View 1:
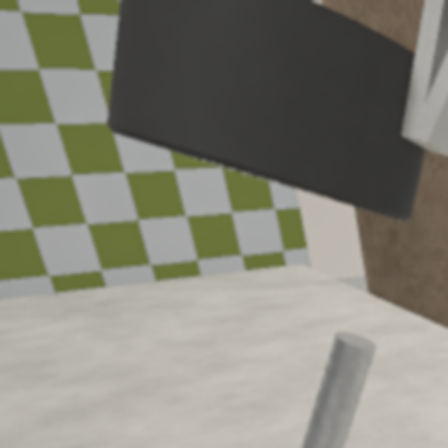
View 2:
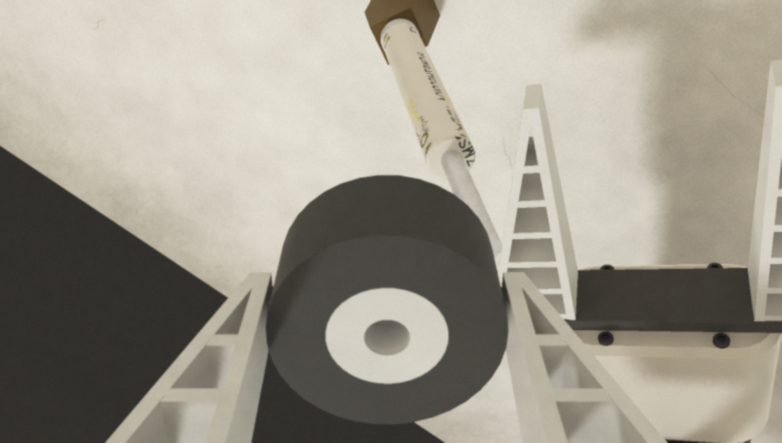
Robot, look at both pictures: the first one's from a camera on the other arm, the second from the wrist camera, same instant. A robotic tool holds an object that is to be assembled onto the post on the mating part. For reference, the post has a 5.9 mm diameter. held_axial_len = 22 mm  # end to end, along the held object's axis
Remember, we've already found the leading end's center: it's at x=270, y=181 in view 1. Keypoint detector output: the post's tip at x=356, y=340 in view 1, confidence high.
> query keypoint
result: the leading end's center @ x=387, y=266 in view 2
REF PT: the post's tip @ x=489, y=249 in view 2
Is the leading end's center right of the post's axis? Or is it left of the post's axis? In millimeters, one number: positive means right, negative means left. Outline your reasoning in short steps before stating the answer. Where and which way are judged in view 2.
Leading end at x=387, y=266, post at x=489, y=249
Gap along the axis ≈ 13.6 mm
Pushed straight on, it lands at x=377, y=227
Its miss has a component of 98.8 px left
Scale that way ≈ 4.58 px/mm
Offset = 98.8 / 4.58 = 21.6 mm
So: -21.6

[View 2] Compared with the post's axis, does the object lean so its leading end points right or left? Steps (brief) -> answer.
Leading end at x=387, y=266
20 mm back along its center line: x=387, y=331
If it were straight, that would be at x=403, y=337
The difference has a component of 13.4 px left
At about 5.67 px/mm, that's 13.4 / 5.67 = 2.4 mm
Its tail end leans asin(2.4 / 20) = 7° that way, so its leading end points right
So: Right

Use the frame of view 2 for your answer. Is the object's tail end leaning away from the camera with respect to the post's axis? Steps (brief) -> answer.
Leading end at x=387, y=266
20 mm back along its center line: x=387, y=331
If it were straight, that would be at x=403, y=337
The difference has a component of 9.6 px toward the camera
At about 4.1 px/mm, that's 9.6 / 4.1 = 2.3 mm
Its tail end leans asin(2.3 / 20) = 7° that way, so its leading end points away from the camera
So: No

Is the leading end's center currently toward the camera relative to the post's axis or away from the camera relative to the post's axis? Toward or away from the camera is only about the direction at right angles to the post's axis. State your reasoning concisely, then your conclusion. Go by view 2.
View 2: leading end at x=387, y=266, post at x=489, y=249
View 1: leading end at x=270, y=181, post at x=356, y=340
Let g be the gap along the axis, d the offset away from view 2's camera, and s the offset to the right in view 2
s ≈ -21.6 mm
In view 2 it looks -4.5 mm out along the axis: 0.66 g + 0.75 d + 0.07 s = -4.5
In view 1 it looks 18.5 mm out along the axis: 0.96 g - 0.28 d - 0.05 s = 18.5
Solving: g = 13.5 mm, d = -15.9 mm
So: Toward
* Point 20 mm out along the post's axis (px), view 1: x=398, y=203
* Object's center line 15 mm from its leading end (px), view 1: x=288, y=76
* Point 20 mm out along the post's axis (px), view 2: x=515, y=308
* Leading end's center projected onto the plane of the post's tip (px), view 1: x=249, y=266

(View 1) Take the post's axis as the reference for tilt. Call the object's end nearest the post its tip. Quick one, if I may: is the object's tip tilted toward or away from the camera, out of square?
Toward

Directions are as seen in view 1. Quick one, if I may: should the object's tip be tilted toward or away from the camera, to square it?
Away

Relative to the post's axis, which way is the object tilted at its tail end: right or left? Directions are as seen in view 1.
Left

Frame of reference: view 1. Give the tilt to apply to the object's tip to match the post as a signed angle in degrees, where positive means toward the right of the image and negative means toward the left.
-5°

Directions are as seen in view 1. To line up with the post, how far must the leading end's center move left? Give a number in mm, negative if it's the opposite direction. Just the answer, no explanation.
-16.8

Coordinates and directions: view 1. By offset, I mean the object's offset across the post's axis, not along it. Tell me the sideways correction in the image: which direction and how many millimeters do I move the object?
Right, 16.8 mm
